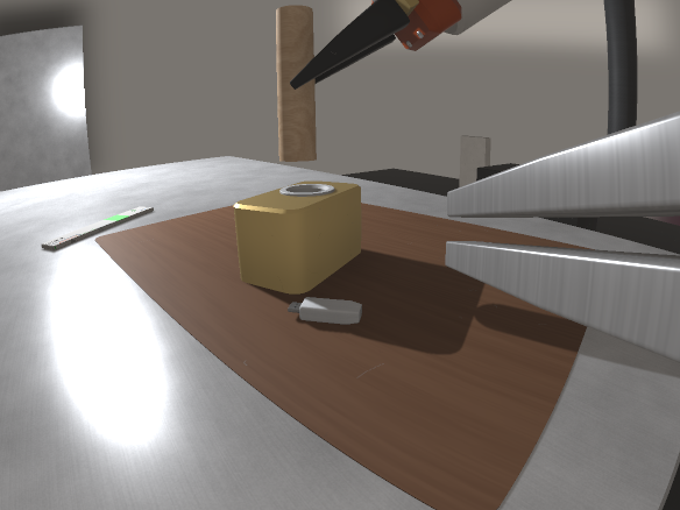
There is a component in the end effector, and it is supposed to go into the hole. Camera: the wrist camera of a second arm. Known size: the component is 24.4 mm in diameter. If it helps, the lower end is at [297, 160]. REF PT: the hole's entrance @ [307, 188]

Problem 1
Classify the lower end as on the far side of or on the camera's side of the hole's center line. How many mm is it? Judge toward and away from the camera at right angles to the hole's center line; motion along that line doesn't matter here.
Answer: Unclear from this view: probably between 14 mm to the camera's side and 4 mm to the far side. I'd look again from closer, or from another side.
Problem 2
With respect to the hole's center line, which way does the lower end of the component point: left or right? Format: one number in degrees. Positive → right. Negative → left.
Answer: -0.9
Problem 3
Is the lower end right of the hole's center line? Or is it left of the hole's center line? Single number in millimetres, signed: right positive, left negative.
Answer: -5
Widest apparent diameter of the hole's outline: 37 px
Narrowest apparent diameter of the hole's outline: 7 px
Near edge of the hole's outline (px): [307, 192]
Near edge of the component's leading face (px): [297, 161]
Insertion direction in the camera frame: [0.04, 0.96, 0.27]
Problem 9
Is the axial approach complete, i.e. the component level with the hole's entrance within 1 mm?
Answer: No
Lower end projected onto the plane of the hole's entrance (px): [299, 188]
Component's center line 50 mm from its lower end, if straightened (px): [294, 83]
